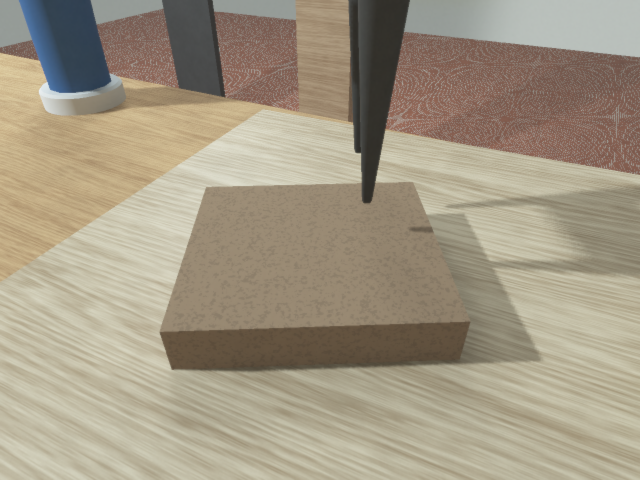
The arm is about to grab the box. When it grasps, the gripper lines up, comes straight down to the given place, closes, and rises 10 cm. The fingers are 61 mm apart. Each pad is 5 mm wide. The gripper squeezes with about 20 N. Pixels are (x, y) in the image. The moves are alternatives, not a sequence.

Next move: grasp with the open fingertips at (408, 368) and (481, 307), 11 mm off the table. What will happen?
It slips out as the fingers close.

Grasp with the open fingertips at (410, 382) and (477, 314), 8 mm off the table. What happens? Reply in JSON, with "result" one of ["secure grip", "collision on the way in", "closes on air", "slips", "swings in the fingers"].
{"result": "slips"}
